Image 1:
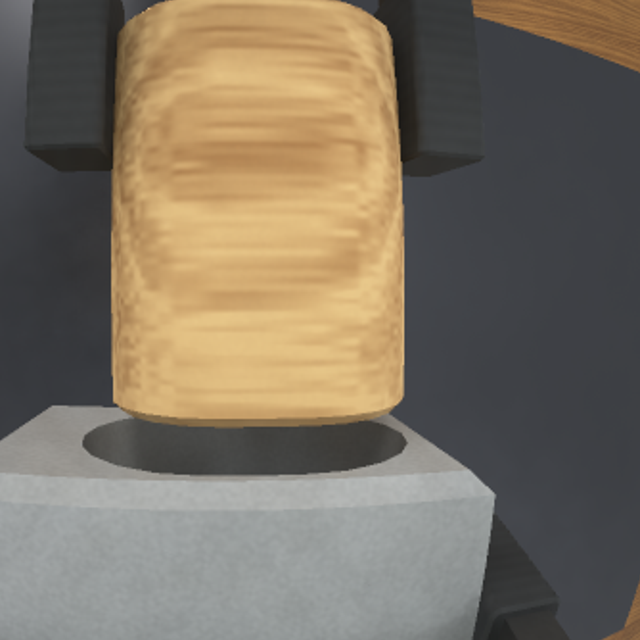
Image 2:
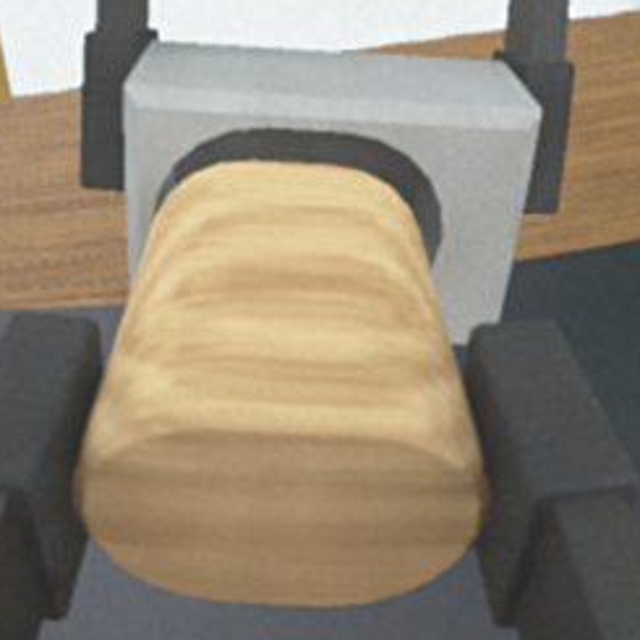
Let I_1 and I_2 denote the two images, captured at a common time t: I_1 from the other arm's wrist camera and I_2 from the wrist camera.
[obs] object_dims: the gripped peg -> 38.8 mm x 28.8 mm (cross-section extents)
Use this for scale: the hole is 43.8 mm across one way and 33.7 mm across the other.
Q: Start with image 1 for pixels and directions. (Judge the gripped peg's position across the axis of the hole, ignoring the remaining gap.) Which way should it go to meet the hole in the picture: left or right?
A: Left

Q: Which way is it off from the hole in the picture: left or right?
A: Right
